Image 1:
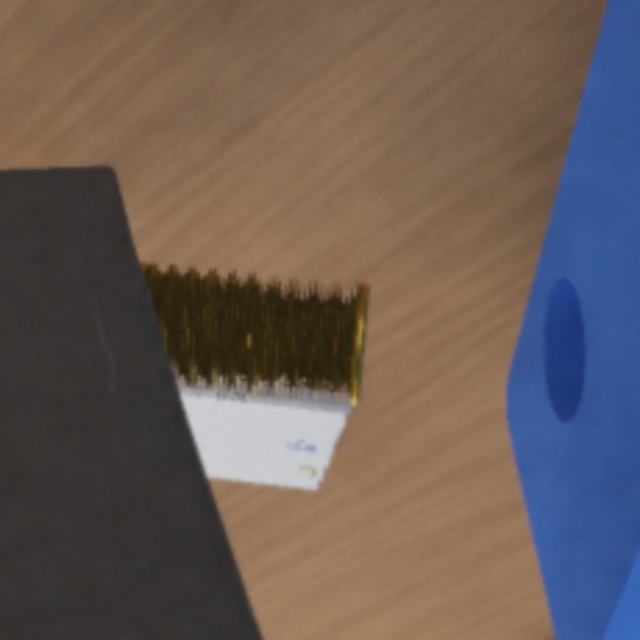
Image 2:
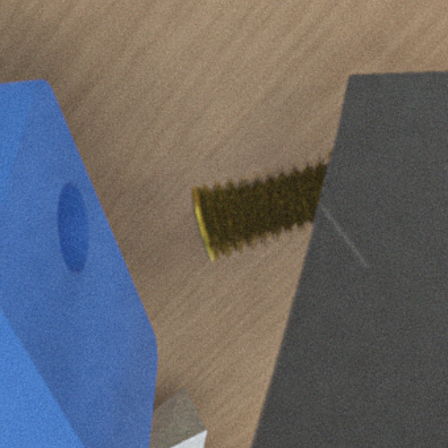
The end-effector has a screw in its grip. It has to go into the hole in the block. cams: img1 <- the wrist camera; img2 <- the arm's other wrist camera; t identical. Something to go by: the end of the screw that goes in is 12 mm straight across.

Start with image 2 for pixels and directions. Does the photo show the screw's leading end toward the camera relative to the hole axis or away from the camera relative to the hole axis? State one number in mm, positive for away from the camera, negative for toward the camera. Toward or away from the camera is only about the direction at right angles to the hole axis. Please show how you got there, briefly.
Image 2: tip at (201, 224), hole at (73, 227)
Image 1: tip at (364, 344), hole at (563, 349)
Let g be the gap along the axis, d the offset away from image 2's camera, and s the offset downward in image 2
s ≈ 1.6 mm
In image 2 it looks 17.7 mm out along the axis: 0.95 g + 0.31 d = 17.7
In image 1 it looks -0.3 mm across the axis (down is positive): -1.0 d + 0.1 s = -0.3
Solving: g = 18.5 mm, d = 0.5 mm
Answer: 0.5
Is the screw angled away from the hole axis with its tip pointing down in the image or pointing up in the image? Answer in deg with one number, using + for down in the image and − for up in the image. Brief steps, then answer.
Tip at (201, 224)
10 mm back along its center line: (267, 206)
If it were straight, that would be at (269, 216)
The difference has a component of 10.3 px up in the image
At about 6.75 px/mm, that's 10.3 / 6.75 = 1.5 mm
Its tail end leans asin(1.5 / 10) = 9° that way, so its tip points down in the image
Answer: 9
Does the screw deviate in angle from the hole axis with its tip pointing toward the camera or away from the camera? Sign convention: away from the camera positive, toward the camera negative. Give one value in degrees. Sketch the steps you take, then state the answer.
If it were straight, the screw would be seen about 79° from end-on
It's seen about 84° from end-on
Its tail end leans 84 - 79 = 5° away from the camera, so its tip points toward the camera
Answer: -5
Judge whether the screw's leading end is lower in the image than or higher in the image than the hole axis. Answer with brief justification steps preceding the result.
Tip at (201, 224), hole at (73, 227)
Gap along the axis ≈ 18.5 mm
Pushed straight in, it lands at (75, 238)
Its miss has a component of 11.0 px down in the image
Scale that way ≈ 6.84 px/mm
Offset = 11.0 / 6.84 = 1.6 mm
Answer: Lower
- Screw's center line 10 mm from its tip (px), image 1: (256, 333)
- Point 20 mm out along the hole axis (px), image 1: (345, 347)
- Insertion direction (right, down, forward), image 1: [1.00, 0.01, -0.08]
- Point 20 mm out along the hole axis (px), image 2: (210, 212)
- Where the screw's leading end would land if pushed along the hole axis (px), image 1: (568, 346)
